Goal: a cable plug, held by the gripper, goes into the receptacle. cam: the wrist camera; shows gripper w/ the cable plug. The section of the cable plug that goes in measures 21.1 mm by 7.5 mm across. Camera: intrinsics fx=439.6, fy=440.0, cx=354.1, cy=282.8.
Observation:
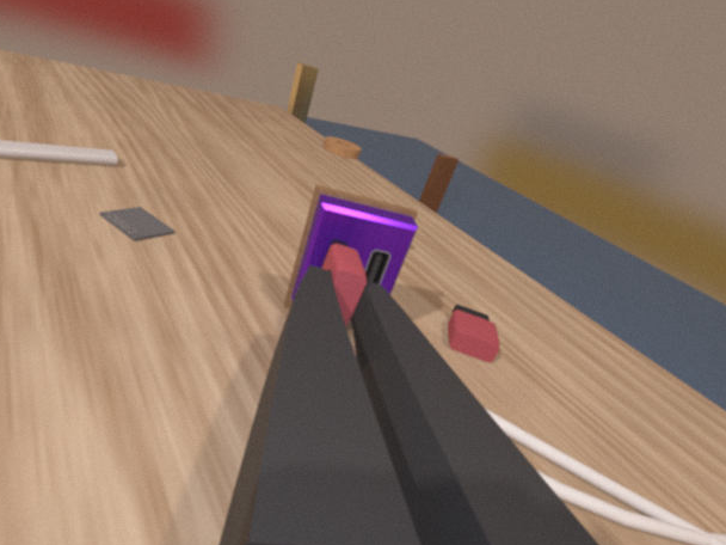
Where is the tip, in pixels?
(332, 261)
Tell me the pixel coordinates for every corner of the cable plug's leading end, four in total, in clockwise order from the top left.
(332, 237), (348, 242), (331, 283), (316, 279)
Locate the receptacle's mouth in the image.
(374, 272)
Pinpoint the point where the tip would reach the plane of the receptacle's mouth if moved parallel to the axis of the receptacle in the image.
(331, 259)
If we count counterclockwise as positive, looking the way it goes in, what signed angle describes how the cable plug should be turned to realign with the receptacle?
5°
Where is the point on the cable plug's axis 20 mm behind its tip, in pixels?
(337, 282)
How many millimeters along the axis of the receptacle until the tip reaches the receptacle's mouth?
1.8 mm
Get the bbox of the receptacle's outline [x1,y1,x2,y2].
[360, 251, 389, 293]
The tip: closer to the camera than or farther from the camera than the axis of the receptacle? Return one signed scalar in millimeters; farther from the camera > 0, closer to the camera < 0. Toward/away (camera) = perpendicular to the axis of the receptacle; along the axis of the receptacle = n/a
-12.3
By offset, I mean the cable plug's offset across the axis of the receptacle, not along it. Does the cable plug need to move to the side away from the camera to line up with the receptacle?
Yes
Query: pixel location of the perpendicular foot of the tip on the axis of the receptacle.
(375, 274)
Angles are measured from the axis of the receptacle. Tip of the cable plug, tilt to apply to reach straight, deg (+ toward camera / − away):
3°
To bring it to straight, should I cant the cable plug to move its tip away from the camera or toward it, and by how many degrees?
Tip toward the camera, 3°
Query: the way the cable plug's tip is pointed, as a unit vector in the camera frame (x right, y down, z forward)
[-0.15, -0.47, 0.87]
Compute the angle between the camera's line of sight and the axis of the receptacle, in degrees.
32
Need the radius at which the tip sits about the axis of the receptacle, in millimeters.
20.9
